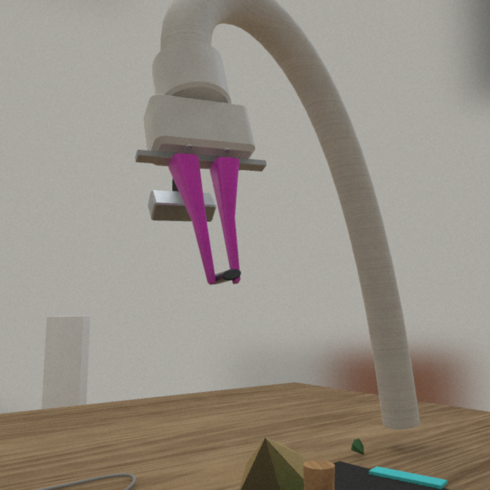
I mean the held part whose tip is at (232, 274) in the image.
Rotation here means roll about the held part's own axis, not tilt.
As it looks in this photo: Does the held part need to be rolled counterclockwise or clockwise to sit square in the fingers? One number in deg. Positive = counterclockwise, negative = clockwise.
-11.6
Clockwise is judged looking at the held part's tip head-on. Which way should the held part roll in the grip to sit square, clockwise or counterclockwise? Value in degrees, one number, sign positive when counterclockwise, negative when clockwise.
-11.6
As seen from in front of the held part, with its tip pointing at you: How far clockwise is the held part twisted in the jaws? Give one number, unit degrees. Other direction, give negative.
-11.6
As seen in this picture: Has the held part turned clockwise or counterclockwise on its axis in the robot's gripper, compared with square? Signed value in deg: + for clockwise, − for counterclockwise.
-11.6
